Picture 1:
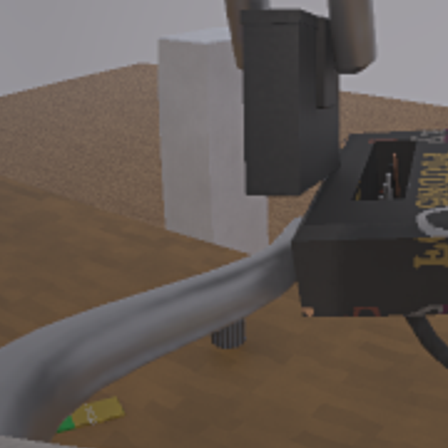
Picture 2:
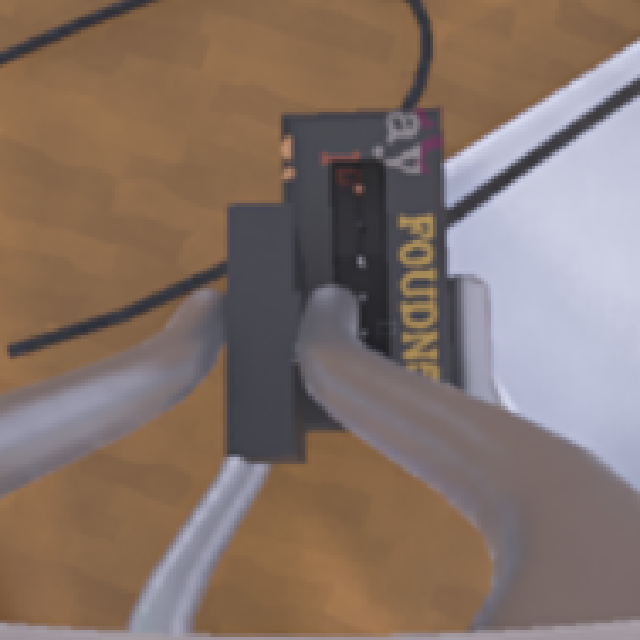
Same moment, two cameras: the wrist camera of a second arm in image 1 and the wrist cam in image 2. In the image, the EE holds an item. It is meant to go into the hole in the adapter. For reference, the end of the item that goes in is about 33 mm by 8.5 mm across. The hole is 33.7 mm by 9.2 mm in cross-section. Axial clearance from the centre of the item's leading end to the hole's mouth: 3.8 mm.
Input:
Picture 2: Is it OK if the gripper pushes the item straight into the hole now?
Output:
No. Swing the item's back end 3° left and 12° toward the bottom of the picture, pivoting on its leading end. Move the item 12.9 mm right and 16.5 mm toward the top of the picture. Then push it straight in.

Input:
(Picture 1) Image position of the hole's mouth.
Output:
x=387, y=166

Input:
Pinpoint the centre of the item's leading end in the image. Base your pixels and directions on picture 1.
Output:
x=298, y=180

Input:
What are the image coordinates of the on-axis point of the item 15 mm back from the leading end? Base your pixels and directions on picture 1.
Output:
x=297, y=92

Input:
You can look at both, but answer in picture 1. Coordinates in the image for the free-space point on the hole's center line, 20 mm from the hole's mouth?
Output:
x=379, y=64

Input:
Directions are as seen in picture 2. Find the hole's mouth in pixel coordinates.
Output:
x=360, y=260

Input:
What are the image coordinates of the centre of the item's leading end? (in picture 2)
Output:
x=278, y=362

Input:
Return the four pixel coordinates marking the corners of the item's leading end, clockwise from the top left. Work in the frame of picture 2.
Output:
x=252, y=263, x=304, y=262, x=306, y=464, x=252, y=464

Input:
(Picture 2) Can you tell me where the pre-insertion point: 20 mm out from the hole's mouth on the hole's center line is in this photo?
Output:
x=352, y=251

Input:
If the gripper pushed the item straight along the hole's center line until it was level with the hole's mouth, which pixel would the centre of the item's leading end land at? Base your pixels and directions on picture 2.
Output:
x=281, y=361

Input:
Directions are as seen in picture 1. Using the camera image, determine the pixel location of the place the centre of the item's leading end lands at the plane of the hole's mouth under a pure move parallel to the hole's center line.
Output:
x=301, y=201

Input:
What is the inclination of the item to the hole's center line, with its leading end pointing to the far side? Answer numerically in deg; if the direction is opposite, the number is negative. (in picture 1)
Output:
-12

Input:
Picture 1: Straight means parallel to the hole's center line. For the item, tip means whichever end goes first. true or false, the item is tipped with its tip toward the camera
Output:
true
